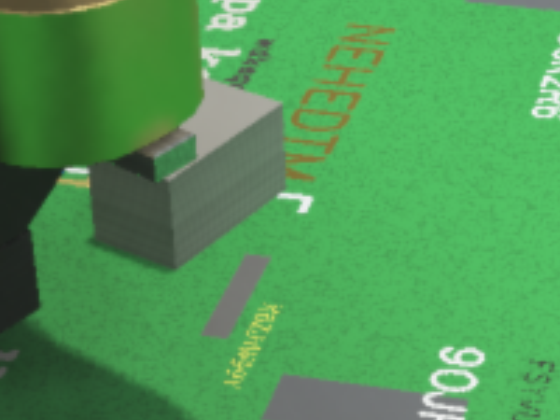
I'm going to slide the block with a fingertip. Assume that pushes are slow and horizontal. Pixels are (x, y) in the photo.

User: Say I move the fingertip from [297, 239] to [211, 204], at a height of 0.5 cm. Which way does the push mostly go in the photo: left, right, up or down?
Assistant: left

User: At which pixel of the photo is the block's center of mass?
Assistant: [189, 170]

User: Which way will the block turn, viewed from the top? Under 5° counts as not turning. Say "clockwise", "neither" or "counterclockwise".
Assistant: neither
